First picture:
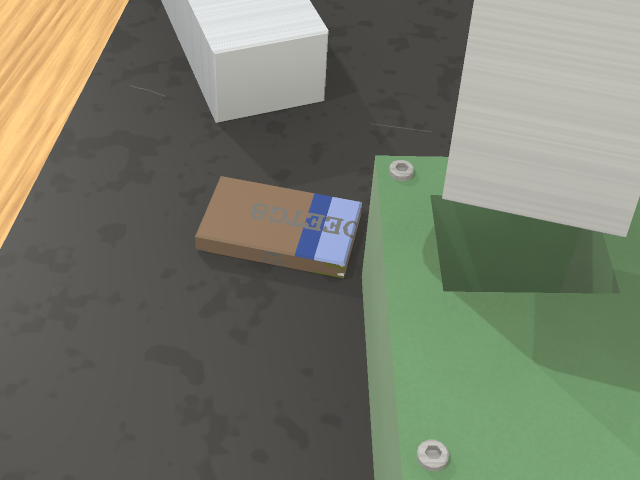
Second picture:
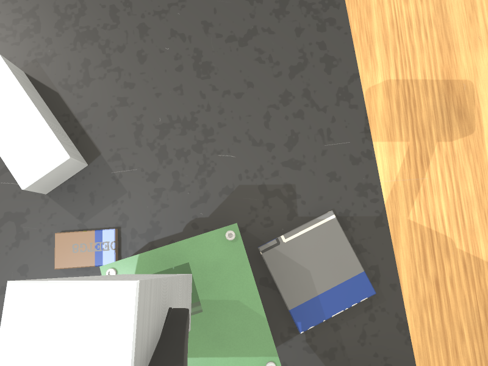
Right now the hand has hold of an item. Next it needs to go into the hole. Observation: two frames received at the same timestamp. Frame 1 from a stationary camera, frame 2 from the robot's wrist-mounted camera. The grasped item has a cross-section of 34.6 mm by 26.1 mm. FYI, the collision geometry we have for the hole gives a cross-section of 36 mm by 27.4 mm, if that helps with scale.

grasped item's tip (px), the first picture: [539, 179]
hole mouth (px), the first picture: [521, 242]
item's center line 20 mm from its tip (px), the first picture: [560, 94]
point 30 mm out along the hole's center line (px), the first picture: [551, 134]
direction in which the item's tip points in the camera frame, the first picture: [-0.04, 0.75, 0.66]
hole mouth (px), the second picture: [163, 297]
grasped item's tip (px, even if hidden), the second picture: [156, 301]
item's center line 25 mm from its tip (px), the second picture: [141, 307]
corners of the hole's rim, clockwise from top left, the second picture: [125, 282], [188, 262], [202, 311], [138, 333]
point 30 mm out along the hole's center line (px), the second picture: [149, 309]
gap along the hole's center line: 17.5 mm
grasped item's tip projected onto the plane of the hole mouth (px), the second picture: [164, 295]
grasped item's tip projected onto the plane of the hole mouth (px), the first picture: [522, 239]
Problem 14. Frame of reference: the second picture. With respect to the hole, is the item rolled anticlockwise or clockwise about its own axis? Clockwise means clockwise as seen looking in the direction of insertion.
clockwise
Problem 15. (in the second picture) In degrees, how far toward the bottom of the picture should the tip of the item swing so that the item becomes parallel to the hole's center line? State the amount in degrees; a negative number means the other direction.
-5
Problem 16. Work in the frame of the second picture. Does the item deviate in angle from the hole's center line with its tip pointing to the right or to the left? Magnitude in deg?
1° right
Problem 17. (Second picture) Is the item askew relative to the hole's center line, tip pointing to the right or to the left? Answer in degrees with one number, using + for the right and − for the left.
1
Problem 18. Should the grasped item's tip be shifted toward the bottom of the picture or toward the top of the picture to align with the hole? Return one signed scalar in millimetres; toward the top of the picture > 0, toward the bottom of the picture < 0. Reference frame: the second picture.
-1.0
